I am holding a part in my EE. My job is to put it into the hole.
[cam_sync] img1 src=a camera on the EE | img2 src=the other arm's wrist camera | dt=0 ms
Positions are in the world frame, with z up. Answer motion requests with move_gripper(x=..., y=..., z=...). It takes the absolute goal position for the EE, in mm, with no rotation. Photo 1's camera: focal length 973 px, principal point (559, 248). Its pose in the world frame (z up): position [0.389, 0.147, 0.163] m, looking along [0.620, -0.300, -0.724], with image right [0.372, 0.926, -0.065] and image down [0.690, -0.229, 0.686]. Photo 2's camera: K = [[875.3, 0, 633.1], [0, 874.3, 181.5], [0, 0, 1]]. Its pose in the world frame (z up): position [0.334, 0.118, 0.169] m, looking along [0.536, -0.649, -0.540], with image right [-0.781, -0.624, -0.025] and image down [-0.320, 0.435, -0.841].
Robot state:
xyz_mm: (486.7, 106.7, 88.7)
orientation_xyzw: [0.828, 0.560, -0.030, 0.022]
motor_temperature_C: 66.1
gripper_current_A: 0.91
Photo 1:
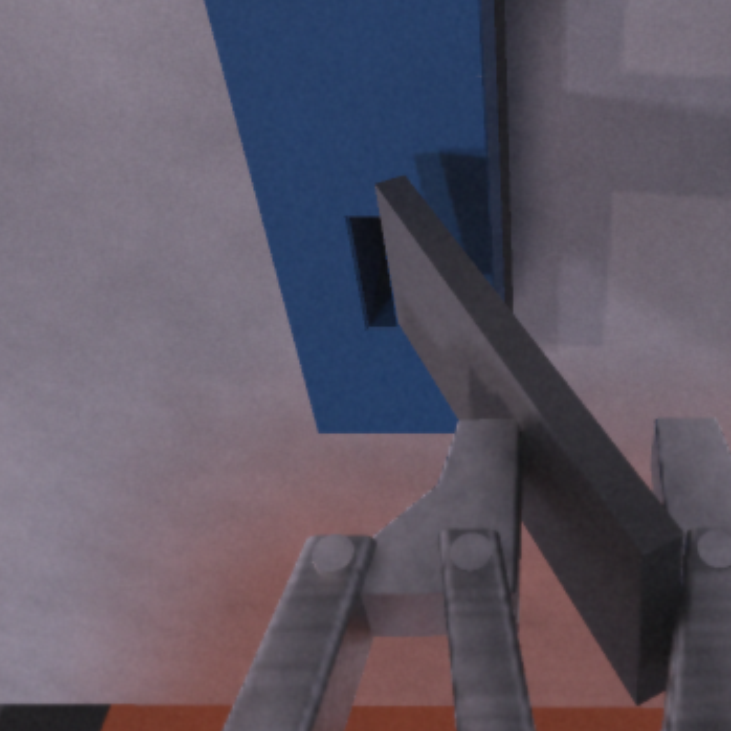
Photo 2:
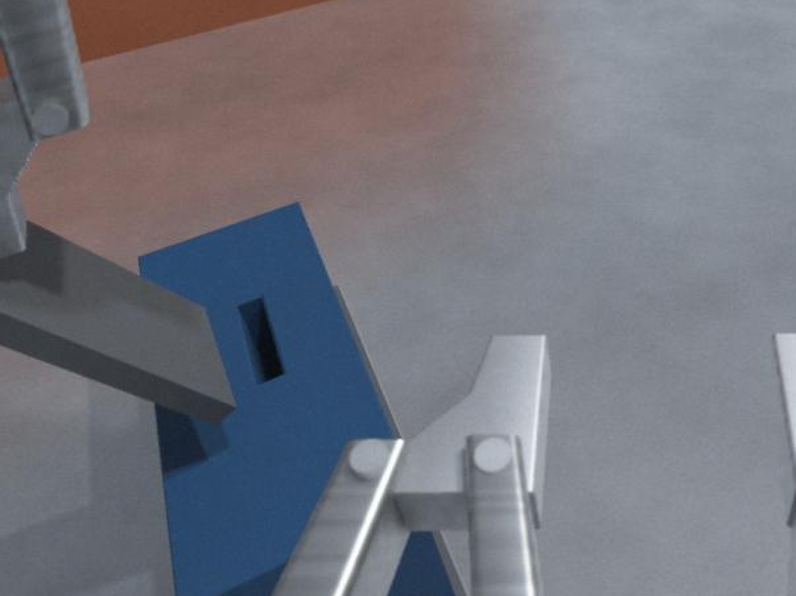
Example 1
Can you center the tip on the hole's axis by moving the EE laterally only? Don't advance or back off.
move_gripper(x=500.2, y=92.2, z=89.3)
